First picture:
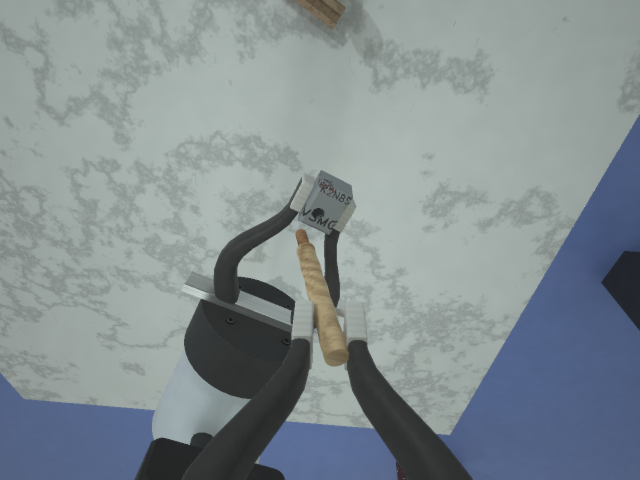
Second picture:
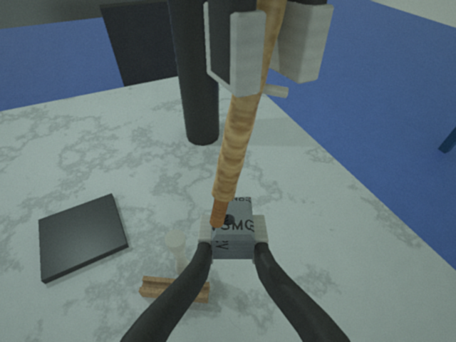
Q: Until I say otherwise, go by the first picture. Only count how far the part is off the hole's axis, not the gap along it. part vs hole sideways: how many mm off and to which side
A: 8 mm, left

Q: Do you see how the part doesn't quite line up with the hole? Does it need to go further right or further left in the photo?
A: It needs to go further right.

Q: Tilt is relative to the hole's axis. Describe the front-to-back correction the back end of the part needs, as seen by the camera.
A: Leaning away from the camera

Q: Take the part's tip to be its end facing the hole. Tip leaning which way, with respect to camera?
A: Away from the camera.

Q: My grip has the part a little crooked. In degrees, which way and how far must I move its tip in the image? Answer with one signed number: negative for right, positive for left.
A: -12°

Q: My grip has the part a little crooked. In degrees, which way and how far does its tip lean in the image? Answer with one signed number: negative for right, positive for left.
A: 12°

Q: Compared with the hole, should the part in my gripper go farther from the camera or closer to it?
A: It should go closer to the camera.
